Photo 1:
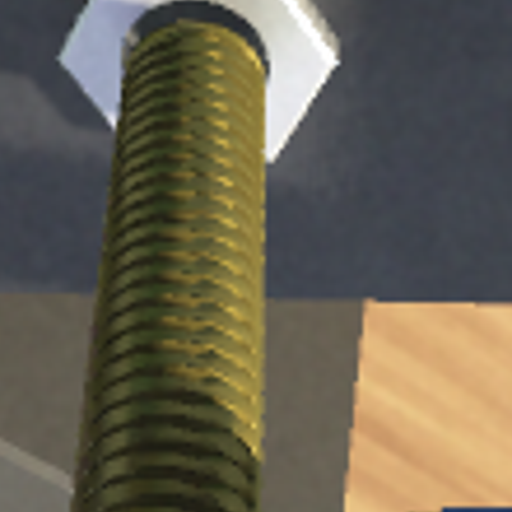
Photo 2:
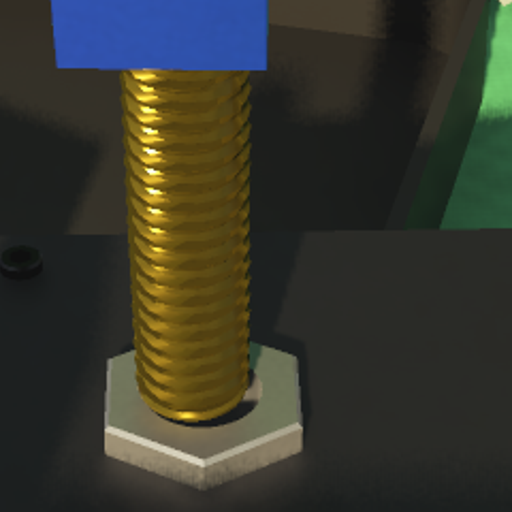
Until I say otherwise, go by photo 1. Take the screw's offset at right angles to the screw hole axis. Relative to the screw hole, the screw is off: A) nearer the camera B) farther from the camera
B
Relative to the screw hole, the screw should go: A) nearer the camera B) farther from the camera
A
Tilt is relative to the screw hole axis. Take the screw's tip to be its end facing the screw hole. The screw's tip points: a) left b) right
a
